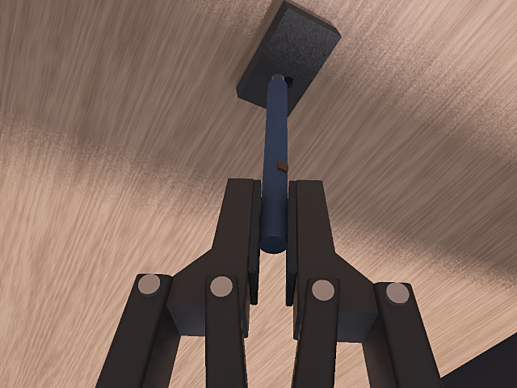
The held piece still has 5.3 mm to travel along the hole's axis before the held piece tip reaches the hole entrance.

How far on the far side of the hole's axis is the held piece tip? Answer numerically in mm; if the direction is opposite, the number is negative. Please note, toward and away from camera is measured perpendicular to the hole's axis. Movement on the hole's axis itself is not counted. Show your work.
Tip at [277, 79], hole at [287, 82]
Gap along the axis ≈ 5.3 mm
Pushed straight in, it lands at [275, 72]
Its miss has a component of 14.0 px closer to the camera
Scale that way ≈ 2.25 px/mm
Offset = 14.0 / 2.25 = 6.2 mm
=> -6.2
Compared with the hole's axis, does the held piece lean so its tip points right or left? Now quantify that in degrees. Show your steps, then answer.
Tip at [277, 79]
50 mm back along its center line: [275, 166]
If it were straight, that would be at [305, 163]
The difference has a component of 29.5 px left
At about 3.4 px/mm, that's 29.5 / 3.4 = 8.7 mm
Its back end leans asin(8.7 / 50) = 10° that way, so its tip points right
=> right, 10 deg
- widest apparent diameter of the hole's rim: 13 px
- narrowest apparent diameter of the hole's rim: 11 px
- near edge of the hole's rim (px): [285, 77]
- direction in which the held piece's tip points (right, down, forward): [0.05, -0.70, 0.71]
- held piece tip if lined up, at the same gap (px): [290, 89]
